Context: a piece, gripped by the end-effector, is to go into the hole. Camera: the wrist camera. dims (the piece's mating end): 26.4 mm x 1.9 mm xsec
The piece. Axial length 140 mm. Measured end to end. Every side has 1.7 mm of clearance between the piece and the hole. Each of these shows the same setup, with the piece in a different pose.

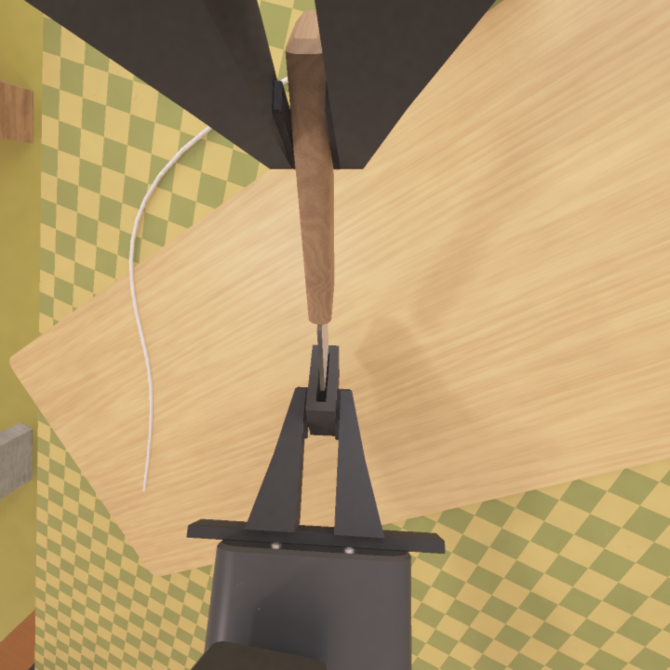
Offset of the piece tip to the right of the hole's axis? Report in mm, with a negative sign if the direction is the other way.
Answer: 1
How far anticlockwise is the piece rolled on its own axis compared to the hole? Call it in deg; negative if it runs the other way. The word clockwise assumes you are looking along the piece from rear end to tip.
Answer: 0
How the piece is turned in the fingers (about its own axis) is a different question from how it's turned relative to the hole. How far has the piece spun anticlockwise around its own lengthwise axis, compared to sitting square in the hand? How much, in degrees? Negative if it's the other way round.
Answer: 0
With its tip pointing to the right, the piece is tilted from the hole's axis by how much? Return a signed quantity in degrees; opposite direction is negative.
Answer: -1
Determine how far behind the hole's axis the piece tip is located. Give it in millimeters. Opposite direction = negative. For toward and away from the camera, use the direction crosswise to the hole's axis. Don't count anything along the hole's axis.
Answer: -6
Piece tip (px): (325, 375)
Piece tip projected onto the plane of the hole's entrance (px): (326, 386)

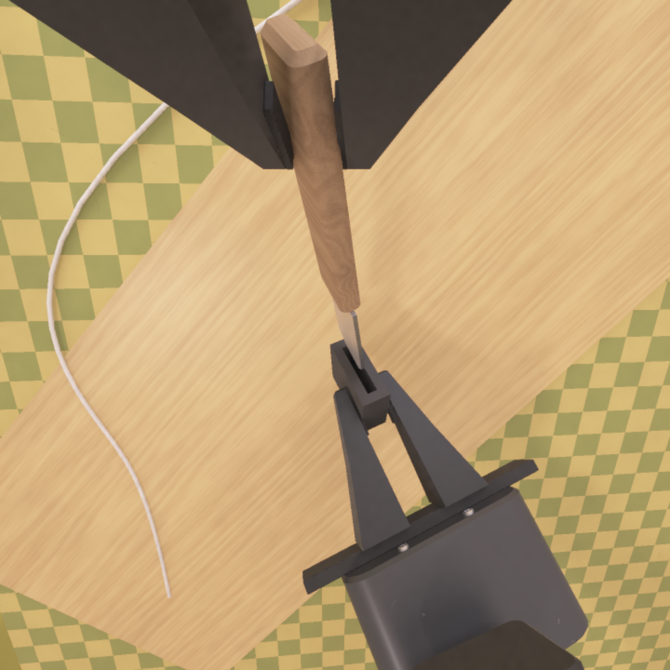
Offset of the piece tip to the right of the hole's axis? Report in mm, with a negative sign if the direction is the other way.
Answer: -3
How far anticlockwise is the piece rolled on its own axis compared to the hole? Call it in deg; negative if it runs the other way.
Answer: -1
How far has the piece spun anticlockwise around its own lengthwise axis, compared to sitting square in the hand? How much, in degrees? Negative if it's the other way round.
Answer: 27
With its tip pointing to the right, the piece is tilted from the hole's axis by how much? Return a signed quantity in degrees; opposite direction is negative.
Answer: 5
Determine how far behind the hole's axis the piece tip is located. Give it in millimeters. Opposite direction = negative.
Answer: 6
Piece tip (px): (353, 355)
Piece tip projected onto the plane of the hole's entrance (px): (353, 358)

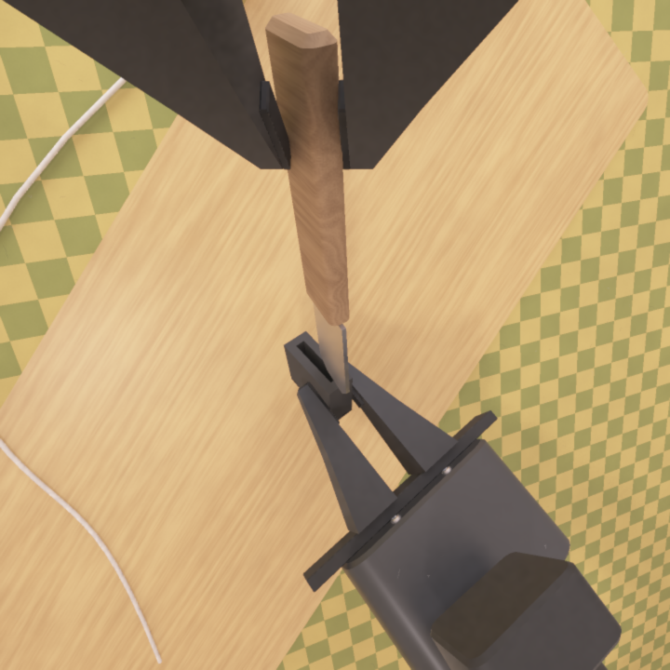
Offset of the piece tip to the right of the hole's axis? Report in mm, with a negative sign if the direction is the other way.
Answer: 8
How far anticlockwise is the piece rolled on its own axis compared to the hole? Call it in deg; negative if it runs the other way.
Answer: -11
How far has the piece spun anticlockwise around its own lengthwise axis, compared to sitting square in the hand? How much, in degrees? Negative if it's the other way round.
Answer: 31
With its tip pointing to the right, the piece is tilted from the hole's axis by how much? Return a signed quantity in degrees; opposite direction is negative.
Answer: 1
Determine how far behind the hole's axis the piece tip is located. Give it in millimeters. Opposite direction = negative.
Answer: -15
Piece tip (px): (335, 381)
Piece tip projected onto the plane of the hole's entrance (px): (335, 384)

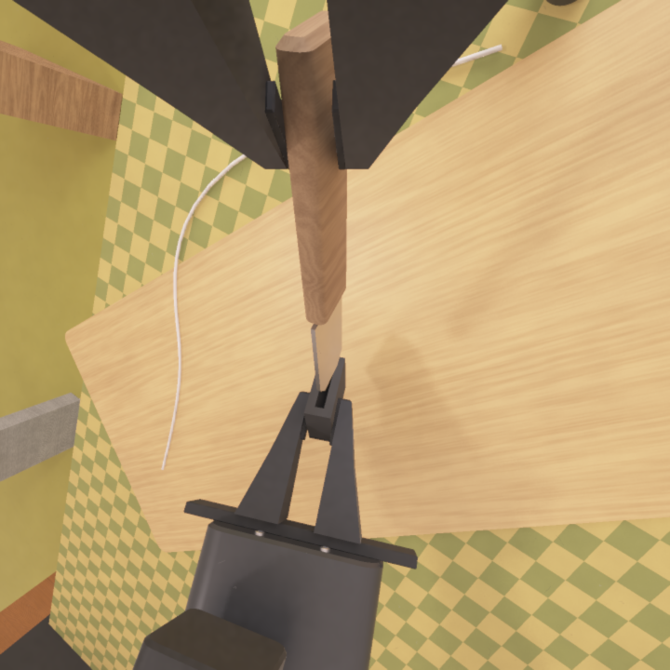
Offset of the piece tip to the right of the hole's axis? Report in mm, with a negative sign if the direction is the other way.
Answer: 3
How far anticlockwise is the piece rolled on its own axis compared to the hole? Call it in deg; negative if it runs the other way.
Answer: -10
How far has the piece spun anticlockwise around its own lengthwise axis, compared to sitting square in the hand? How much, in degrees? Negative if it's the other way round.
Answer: -19
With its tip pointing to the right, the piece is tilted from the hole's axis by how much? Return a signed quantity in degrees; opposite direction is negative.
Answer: -1
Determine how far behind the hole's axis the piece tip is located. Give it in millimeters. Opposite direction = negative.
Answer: -12
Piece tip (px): (330, 377)
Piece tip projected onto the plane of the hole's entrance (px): (332, 402)

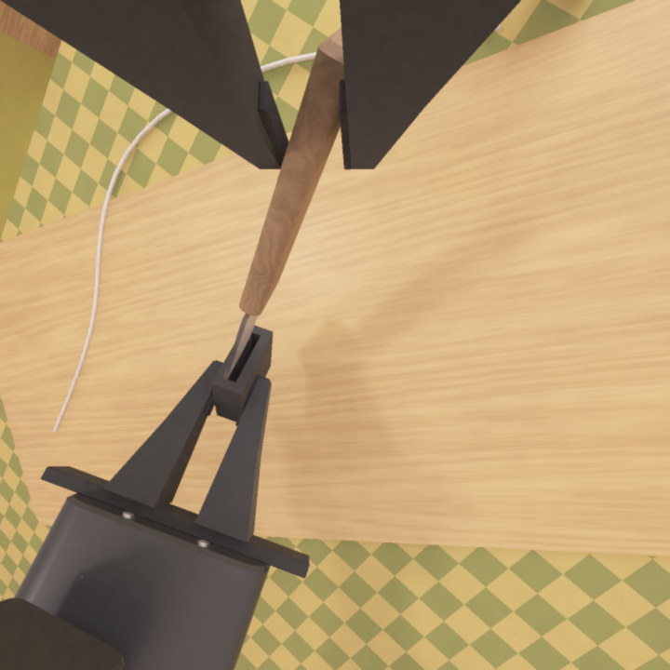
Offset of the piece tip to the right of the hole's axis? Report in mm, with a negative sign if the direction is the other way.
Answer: -5
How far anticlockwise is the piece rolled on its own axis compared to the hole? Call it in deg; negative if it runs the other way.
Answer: 1
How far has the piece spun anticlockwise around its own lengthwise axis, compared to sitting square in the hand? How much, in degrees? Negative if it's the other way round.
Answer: -11
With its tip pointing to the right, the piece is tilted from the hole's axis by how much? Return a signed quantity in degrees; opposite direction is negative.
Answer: -12
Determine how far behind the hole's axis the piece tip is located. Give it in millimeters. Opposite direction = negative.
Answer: -6
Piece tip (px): (233, 365)
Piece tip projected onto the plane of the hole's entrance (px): (233, 366)

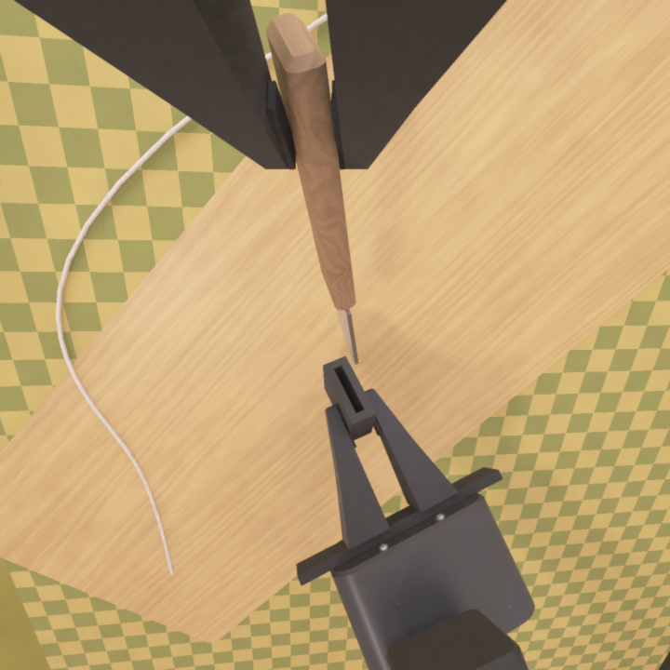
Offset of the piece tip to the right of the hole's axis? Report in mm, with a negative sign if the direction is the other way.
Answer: -1
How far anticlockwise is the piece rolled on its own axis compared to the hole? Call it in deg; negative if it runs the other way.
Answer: -7
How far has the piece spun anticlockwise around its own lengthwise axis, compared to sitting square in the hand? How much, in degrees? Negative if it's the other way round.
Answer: 20
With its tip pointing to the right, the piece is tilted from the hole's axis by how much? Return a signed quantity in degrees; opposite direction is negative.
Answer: 7
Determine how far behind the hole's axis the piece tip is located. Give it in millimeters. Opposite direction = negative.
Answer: 9
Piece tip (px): (349, 349)
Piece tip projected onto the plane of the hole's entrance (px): (348, 373)

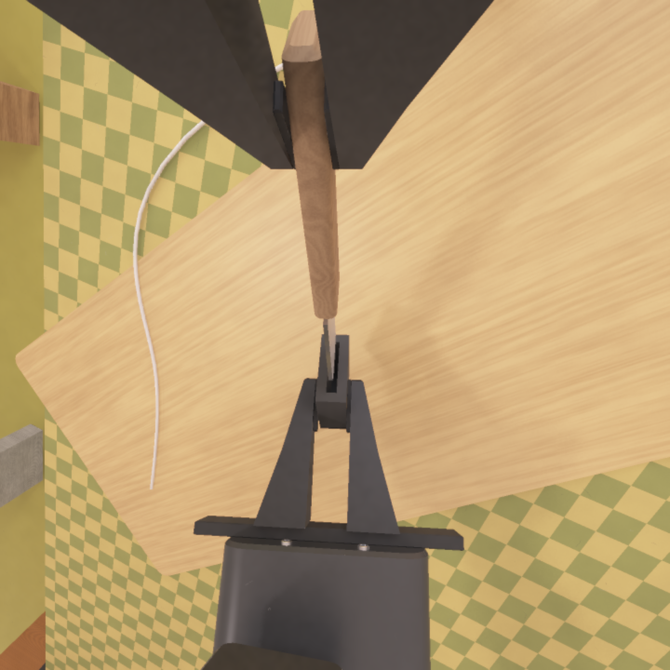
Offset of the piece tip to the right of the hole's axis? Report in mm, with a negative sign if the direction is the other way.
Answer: 0
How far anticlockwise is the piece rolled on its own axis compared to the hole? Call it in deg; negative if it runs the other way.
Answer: 0
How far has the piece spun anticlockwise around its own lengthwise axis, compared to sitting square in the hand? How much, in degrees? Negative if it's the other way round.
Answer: 0
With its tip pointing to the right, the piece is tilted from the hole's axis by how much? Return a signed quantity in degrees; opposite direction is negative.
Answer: 0
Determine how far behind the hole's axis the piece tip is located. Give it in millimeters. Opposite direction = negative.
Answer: 0
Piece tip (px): (333, 364)
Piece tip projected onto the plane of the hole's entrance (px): (333, 366)

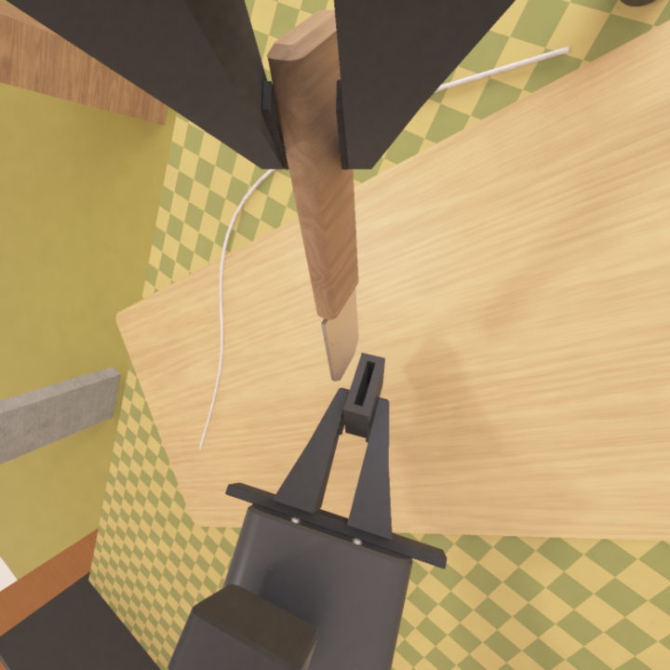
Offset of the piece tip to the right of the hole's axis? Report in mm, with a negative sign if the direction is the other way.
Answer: -10
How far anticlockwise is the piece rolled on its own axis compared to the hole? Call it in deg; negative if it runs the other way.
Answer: -9
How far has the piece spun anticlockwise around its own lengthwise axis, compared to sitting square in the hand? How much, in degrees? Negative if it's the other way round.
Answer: -24
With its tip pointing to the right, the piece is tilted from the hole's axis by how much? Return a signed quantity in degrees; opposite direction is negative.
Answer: 2
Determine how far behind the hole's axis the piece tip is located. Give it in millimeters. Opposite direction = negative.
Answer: -9
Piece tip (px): (346, 367)
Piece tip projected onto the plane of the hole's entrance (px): (348, 397)
